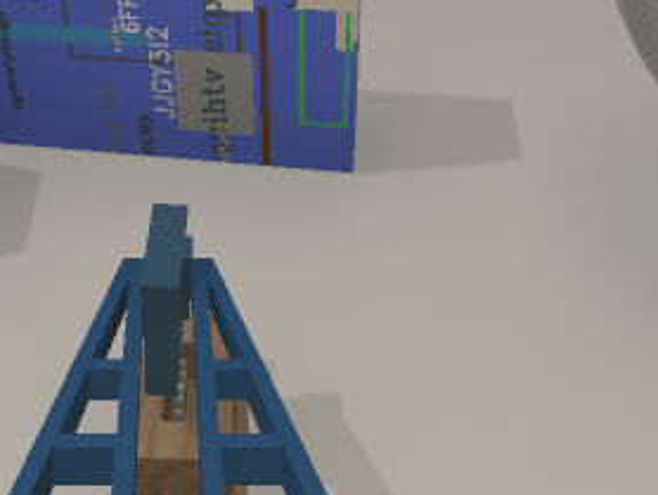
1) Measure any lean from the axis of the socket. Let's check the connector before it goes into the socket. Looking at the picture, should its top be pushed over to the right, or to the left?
Left
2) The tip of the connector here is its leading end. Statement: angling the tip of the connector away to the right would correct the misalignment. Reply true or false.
true
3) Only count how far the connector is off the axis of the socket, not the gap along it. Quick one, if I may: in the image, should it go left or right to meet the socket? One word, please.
right
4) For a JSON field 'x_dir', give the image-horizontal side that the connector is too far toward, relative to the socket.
left
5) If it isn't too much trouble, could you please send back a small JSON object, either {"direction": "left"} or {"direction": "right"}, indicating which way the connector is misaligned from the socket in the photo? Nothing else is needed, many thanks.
{"direction": "left"}
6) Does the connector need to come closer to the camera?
No.
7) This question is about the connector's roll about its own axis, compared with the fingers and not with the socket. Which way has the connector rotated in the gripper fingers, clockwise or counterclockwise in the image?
Clockwise
